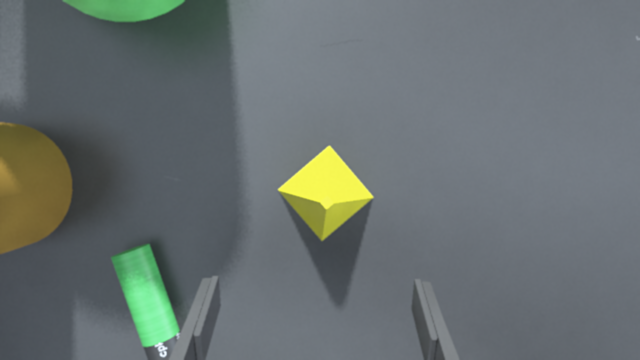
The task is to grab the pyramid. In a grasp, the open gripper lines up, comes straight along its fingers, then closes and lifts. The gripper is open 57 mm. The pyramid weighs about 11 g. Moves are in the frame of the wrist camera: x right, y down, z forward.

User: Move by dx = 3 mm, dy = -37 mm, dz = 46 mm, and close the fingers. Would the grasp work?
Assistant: No.
